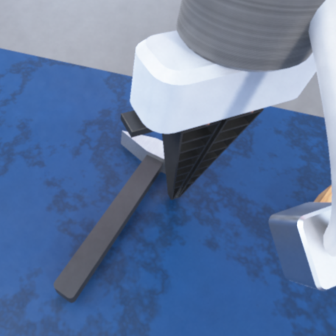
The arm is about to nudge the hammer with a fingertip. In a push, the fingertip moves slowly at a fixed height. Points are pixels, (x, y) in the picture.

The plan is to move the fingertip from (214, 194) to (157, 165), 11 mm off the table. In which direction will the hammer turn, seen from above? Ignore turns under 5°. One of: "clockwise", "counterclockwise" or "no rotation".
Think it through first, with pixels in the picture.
In the picture, it goes mostly left.
The center of mass is at (156, 162).
The push's line passes through the center of mass.
Pushing left, through the center of mass, slides it with almost no turn.
Answer: no rotation
